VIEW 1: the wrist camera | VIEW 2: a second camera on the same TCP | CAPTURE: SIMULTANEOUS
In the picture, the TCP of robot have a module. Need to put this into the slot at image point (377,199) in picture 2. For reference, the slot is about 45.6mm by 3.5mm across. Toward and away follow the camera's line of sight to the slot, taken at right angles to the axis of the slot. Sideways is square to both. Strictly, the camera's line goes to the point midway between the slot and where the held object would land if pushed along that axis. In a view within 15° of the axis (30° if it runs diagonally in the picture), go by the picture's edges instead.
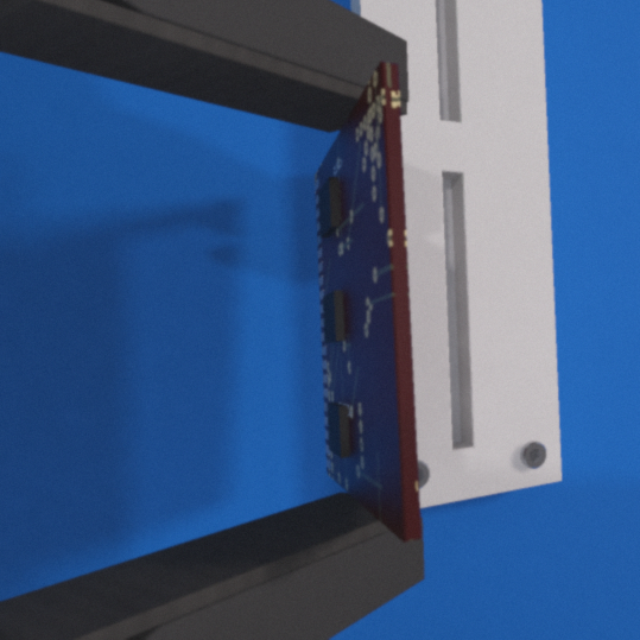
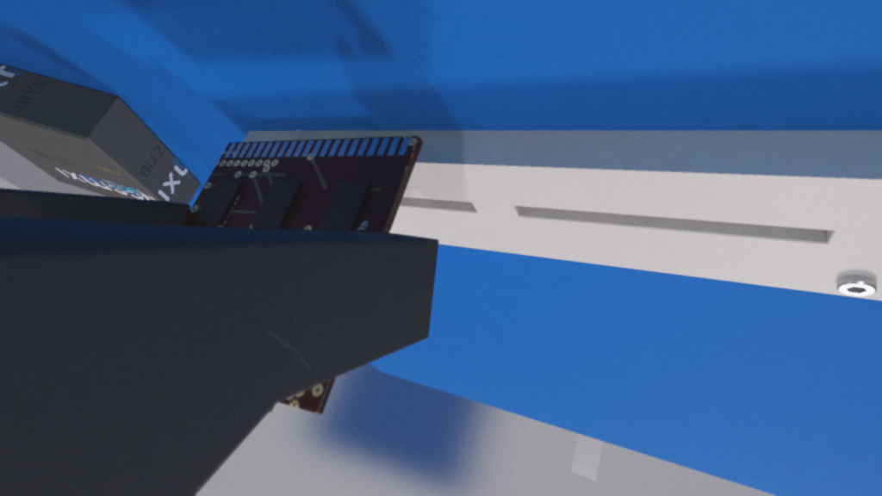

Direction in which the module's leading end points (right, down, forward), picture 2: [0.28, -0.88, 0.40]
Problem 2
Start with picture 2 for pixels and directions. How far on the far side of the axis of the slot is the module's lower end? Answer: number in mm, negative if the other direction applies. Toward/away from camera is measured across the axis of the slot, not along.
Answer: -13.5
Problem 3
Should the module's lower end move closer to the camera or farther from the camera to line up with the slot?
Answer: Farther
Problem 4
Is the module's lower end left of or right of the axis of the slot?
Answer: Left
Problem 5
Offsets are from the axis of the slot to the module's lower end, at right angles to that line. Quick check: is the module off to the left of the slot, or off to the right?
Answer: It's off to the left.
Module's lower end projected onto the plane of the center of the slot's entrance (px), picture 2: (318, 136)
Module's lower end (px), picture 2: (316, 141)
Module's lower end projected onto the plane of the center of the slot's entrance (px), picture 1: (325, 322)
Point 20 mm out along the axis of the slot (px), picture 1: (505, 305)
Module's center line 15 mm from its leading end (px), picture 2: (281, 212)
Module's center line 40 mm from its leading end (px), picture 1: (392, 299)
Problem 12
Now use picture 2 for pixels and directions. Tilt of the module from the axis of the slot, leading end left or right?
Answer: Left
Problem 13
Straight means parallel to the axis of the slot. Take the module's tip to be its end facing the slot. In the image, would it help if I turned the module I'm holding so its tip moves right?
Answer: Yes
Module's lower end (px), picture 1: (326, 322)
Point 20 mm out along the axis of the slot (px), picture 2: (340, 283)
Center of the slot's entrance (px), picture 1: (457, 309)
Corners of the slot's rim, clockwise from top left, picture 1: (442, 171), (462, 172), (473, 446), (452, 450)
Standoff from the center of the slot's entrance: 1.1 mm
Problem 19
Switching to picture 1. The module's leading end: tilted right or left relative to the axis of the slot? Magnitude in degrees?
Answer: 0 degrees
